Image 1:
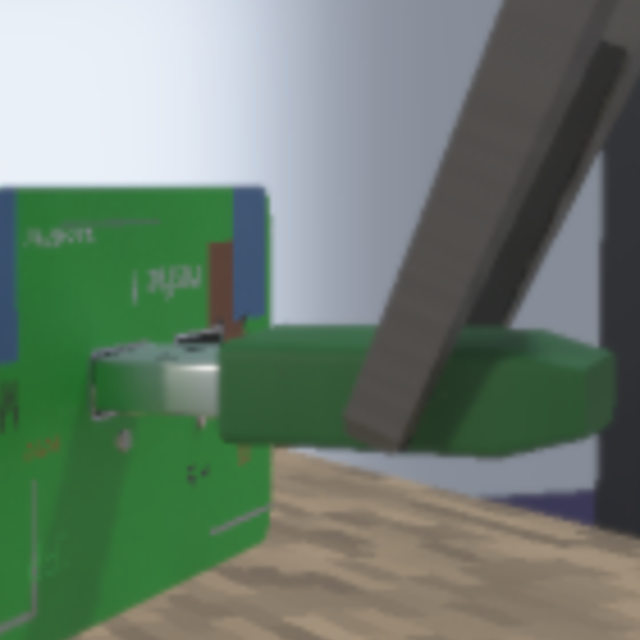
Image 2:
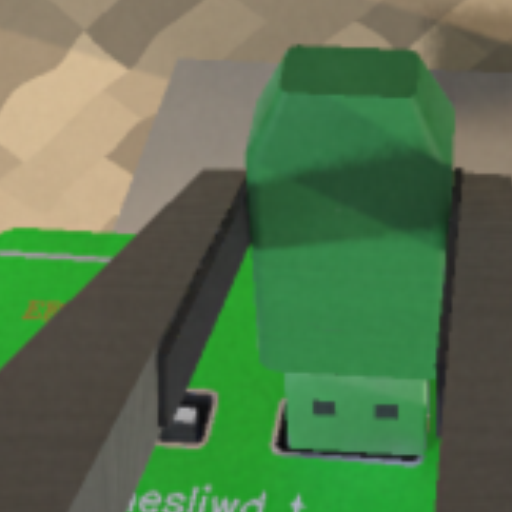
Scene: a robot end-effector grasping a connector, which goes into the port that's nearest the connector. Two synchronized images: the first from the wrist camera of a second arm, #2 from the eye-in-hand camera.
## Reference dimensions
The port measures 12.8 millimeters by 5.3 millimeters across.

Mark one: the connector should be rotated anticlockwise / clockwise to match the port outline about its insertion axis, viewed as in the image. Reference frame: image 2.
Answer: clockwise
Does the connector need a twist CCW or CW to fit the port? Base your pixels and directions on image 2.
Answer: It needs a 3° twist CW.
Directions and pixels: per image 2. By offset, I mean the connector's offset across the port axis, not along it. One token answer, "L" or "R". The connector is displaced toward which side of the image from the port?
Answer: R
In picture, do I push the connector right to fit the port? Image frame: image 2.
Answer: No
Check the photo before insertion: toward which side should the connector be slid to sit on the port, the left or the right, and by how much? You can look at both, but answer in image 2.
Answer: The left, 1 mm
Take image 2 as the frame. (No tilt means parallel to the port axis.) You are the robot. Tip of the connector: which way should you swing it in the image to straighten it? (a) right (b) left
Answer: a
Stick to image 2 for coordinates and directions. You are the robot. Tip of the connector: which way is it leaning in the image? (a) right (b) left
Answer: b
